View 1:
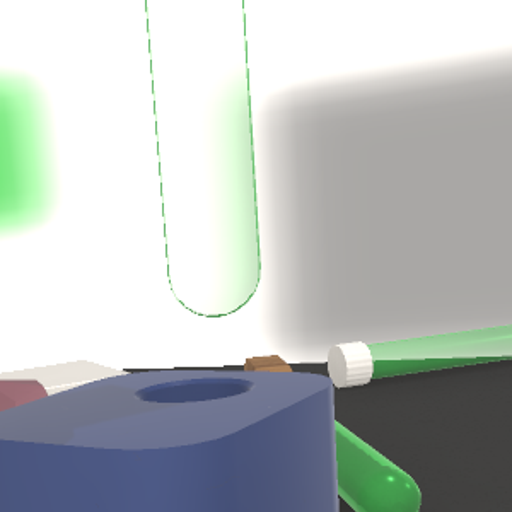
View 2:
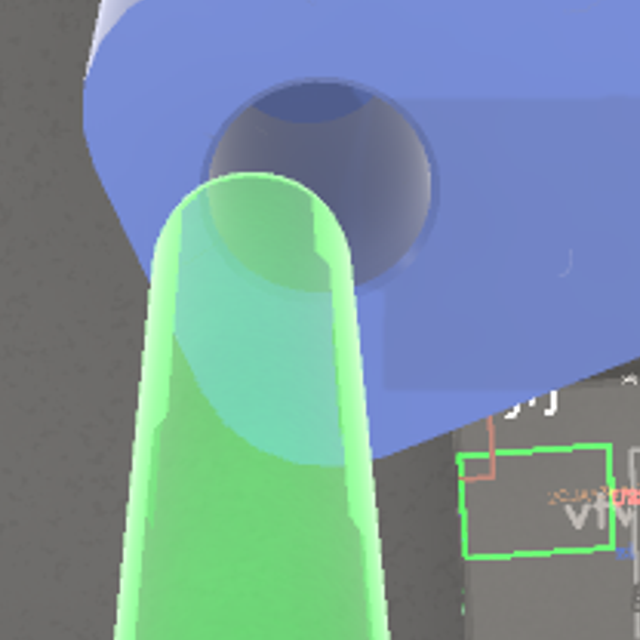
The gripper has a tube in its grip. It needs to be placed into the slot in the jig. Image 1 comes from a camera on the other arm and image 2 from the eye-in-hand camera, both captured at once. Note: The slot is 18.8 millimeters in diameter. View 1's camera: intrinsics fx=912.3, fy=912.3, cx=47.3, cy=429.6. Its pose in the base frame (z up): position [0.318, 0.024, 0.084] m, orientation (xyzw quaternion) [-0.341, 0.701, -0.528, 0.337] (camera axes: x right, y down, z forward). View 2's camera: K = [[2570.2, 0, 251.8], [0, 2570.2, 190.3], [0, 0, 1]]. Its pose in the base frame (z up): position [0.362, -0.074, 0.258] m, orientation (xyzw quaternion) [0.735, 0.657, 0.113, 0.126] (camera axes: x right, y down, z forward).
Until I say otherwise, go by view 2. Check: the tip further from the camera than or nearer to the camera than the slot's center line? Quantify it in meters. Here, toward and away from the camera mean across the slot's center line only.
nearer, 0.0005 m

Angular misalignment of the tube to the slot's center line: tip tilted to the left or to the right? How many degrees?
0.0°

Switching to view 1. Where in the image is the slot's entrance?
(193, 389)

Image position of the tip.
(217, 316)

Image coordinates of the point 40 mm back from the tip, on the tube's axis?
(198, 65)

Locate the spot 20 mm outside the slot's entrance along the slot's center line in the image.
(184, 270)

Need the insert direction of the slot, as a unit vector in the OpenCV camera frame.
[0.11, 0.97, 0.22]

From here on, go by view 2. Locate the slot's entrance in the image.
(319, 191)

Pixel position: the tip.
(252, 237)

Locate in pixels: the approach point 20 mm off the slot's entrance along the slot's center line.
(326, 278)

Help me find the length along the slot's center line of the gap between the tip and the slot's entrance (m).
0.0116 m

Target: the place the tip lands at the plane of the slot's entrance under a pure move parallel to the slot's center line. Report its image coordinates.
(252, 188)

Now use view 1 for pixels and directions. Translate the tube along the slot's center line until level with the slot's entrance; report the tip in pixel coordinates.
(221, 383)

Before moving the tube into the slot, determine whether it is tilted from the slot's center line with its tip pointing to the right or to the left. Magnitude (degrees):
0.0°
